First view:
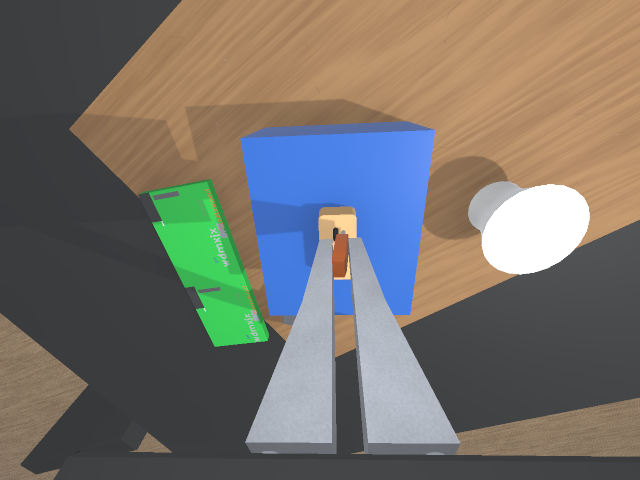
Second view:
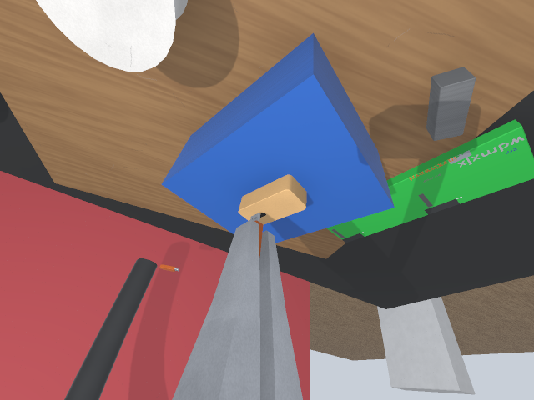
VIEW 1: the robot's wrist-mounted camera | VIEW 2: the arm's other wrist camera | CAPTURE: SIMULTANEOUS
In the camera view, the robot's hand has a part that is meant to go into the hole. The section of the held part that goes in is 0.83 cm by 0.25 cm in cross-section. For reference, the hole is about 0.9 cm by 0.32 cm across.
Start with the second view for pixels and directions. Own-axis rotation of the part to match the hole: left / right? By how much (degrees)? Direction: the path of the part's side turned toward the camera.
2° right

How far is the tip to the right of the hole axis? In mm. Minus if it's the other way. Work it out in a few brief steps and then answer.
Tip at (255, 215), hole at (260, 215)
Gap along the axis ≈ 2.9 mm
Pushed straight in, it lands at (256, 212)
Its miss has a component of 4.9 px left
Scale that way ≈ 1.43 px/mm
Offset = 4.9 / 1.43 = 3.4 mm
Answer: -3.4

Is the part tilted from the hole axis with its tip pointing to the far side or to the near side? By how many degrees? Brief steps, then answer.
If it were straight, the part would be seen about 54° from end-on
It's seen about 58° from end-on
Its back end leans 58 - 54 = 4° to the far side, so its tip points to the near side
Answer: 4° to the near side

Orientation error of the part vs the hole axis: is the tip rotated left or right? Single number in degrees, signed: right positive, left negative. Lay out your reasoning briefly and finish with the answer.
Tip at (255, 215)
10 mm back along its center line: (254, 228)
If it were straight, that would be at (253, 227)
The difference has a component of 1.0 px right
At about 1.52 px/mm, that's 1.0 / 1.52 = 0.7 mm
Its back end leans asin(0.7 / 10) = 4° that way, so its tip points left
Answer: -4

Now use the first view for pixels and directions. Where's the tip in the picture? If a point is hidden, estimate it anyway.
(343, 236)

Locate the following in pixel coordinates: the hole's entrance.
(335, 234)

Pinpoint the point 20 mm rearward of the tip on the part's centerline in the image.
(341, 253)

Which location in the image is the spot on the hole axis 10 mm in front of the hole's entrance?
(335, 242)

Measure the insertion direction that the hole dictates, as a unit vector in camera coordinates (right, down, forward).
[0.04, -0.45, 0.89]

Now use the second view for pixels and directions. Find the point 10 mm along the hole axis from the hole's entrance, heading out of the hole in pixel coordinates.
(258, 227)

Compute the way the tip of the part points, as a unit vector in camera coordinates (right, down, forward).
[0.08, -0.81, 0.58]

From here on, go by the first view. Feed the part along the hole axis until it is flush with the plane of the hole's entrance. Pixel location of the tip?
(343, 234)

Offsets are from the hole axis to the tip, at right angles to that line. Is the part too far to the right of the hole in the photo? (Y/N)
Y

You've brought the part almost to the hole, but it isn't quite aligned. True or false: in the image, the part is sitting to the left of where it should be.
False
